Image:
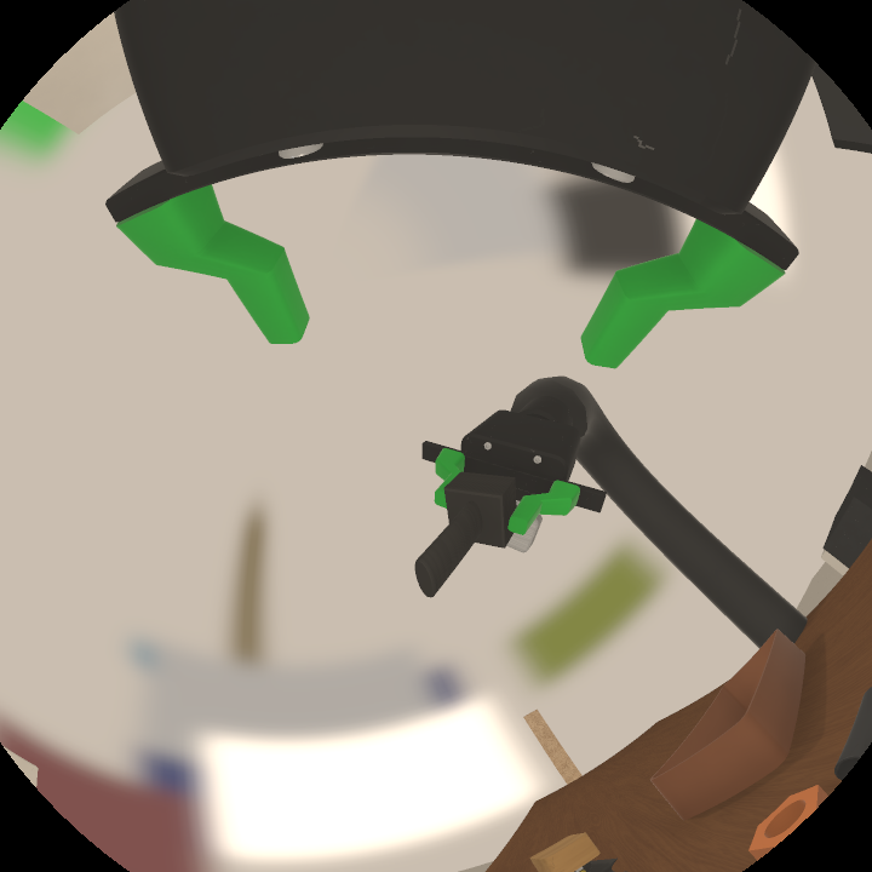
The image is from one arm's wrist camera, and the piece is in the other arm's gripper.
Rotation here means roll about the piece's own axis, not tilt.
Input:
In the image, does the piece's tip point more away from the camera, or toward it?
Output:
toward

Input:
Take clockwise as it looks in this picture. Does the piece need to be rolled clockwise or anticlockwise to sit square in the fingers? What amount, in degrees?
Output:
12° clockwise

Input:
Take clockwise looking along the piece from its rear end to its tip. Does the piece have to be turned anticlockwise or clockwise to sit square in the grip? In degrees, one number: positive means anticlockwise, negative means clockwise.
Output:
12

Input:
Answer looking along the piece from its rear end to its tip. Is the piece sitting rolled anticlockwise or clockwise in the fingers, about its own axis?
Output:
clockwise

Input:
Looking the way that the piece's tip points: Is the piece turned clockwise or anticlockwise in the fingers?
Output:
clockwise
